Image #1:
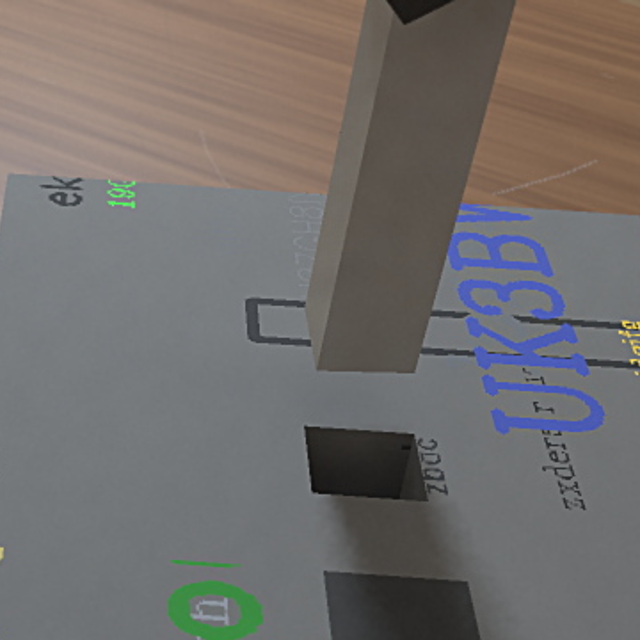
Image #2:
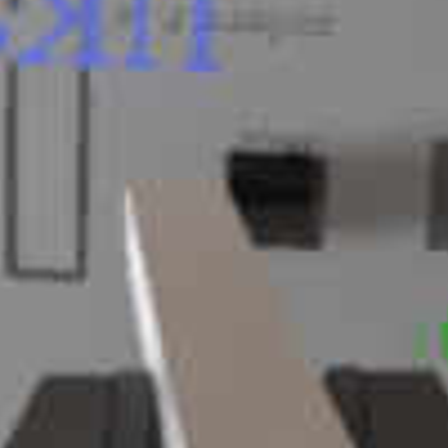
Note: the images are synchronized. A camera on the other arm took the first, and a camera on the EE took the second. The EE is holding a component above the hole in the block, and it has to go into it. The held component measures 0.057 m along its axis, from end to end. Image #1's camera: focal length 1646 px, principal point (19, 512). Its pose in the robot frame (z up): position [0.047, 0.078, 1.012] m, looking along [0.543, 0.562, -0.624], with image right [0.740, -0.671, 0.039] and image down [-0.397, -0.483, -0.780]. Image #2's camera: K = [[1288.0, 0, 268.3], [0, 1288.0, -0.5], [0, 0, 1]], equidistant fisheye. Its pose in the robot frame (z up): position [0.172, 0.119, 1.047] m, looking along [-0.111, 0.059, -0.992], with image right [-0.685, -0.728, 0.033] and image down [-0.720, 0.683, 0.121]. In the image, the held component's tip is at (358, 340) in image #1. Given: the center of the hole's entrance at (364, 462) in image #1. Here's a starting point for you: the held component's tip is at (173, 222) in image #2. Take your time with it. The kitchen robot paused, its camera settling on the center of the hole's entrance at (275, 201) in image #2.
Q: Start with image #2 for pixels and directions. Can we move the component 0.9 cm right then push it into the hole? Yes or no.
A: No. Swing the component's rear end 7° left, pivoting on its tip. Twist it 4° clockwise, as seen from its rear end. Then make that move, and guide it straight in.
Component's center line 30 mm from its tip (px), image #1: (433, 22)
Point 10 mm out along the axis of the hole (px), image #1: (385, 362)
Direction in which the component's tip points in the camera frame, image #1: [-0.03, 0.69, 0.72]
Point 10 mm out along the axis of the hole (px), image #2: (280, 232)
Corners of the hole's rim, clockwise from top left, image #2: (227, 150), (329, 154), (323, 250), (223, 247)
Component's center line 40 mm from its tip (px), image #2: (235, 416)
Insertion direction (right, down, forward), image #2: [-0.03, -0.12, 0.99]
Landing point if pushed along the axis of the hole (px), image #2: (176, 203)
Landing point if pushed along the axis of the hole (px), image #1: (346, 399)
